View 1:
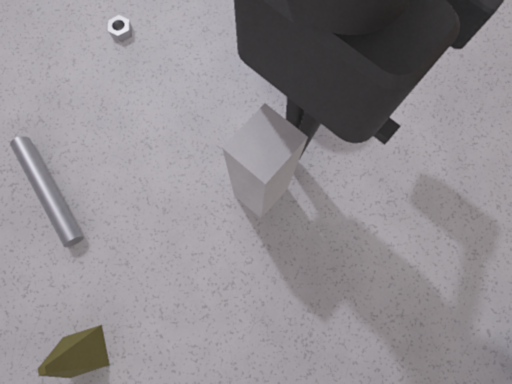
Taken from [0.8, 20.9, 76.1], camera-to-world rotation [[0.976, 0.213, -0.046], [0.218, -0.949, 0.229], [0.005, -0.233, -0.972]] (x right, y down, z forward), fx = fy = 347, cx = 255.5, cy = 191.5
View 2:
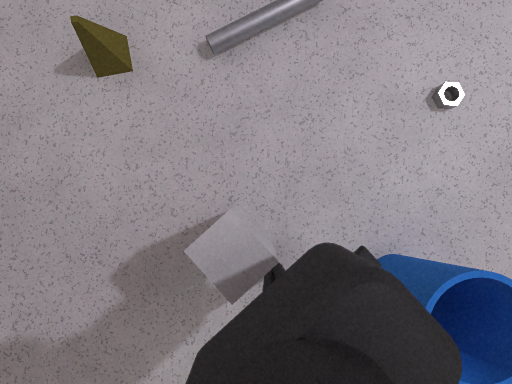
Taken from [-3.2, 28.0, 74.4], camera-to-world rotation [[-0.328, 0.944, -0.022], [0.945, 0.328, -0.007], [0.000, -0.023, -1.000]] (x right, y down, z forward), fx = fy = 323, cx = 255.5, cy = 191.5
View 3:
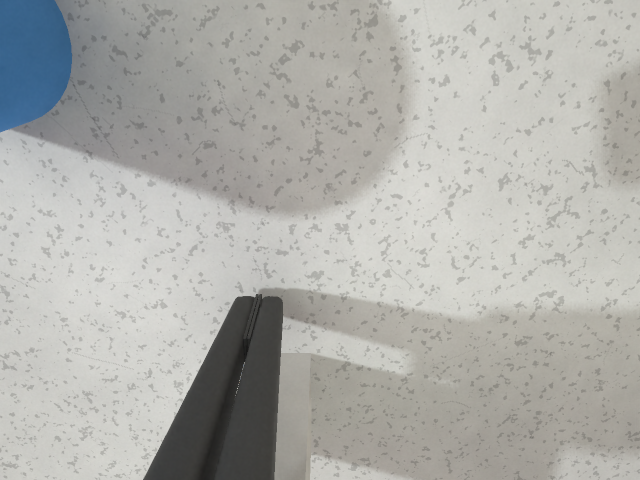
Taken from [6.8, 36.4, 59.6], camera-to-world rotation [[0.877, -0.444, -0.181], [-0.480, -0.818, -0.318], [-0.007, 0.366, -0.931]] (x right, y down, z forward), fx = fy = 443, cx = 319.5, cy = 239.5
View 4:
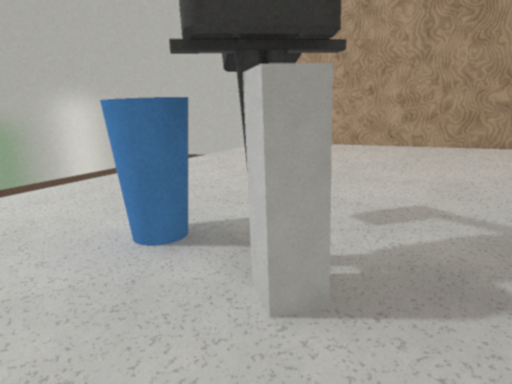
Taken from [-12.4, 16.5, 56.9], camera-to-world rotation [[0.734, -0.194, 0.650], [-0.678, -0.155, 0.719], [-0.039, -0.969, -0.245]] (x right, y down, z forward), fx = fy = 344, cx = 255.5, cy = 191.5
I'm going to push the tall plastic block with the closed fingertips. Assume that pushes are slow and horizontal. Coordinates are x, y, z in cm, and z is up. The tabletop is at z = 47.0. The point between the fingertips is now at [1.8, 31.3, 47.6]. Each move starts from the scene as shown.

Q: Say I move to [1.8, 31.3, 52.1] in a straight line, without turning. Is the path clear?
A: Yes

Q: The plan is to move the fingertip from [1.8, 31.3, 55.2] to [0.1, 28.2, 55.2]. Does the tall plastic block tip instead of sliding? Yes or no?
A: Yes
